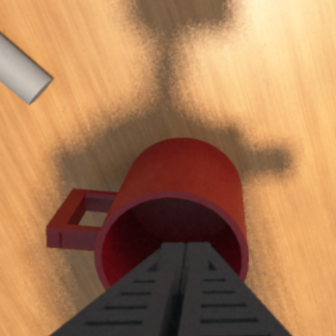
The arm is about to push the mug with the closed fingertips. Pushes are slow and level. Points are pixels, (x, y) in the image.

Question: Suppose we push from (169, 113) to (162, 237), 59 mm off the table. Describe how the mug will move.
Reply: It slides along with almost no turn.
